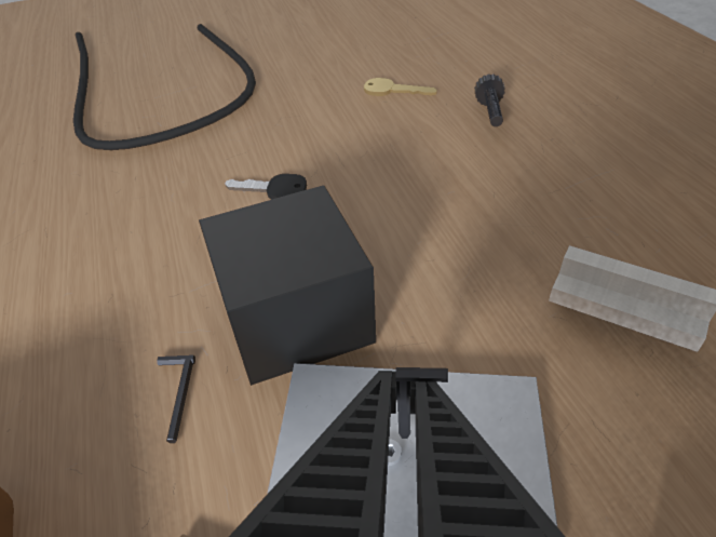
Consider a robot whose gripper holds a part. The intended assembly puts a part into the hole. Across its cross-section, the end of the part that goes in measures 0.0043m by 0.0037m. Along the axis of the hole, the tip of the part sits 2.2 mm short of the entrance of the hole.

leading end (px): [404, 434]
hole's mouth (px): [388, 450]
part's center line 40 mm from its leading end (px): [402, 372]
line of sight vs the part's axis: 27 deg
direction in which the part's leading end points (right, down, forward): [0.10, 0.66, 0.74]

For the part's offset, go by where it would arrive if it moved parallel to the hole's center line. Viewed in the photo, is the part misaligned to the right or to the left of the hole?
Right

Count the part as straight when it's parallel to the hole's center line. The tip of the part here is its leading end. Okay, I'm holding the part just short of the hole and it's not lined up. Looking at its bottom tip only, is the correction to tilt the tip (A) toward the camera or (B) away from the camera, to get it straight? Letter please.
A

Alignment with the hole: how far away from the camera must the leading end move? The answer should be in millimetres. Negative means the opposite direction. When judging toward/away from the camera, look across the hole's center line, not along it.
-6

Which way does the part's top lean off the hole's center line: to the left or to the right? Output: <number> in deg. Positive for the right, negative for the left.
-2
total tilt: 2 deg
